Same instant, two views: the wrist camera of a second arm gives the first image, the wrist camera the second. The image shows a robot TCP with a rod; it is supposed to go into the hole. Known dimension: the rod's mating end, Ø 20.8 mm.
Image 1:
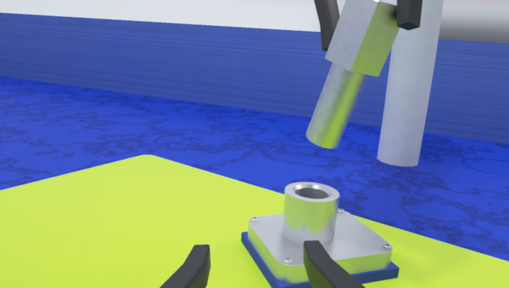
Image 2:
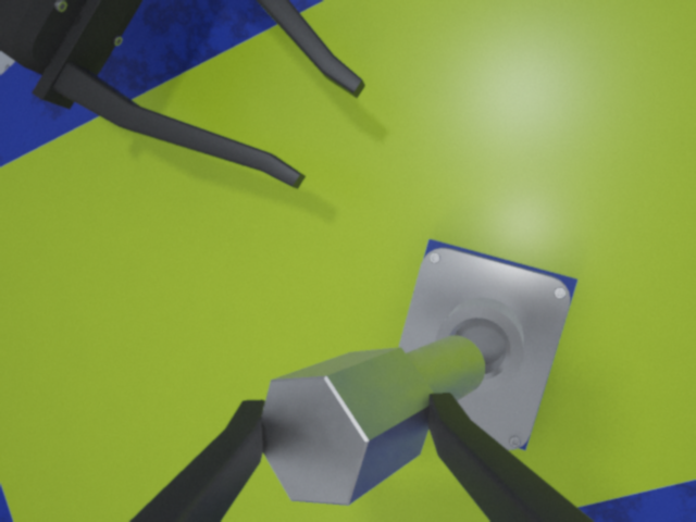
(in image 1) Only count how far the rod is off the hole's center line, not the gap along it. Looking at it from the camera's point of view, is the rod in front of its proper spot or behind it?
front

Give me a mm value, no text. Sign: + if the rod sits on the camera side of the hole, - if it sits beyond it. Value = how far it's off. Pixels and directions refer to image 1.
4

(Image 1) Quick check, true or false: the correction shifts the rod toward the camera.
False

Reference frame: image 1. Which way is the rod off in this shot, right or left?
It's off to the right.

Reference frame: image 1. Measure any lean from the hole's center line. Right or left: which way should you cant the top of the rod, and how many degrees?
Left, 14 degrees

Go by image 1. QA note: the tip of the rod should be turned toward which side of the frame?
Right

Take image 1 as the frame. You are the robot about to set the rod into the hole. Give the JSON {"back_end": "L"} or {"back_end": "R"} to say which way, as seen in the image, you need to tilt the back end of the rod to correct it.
{"back_end": "L"}

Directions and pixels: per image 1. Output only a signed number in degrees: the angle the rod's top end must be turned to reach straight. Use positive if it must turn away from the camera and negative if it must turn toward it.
12
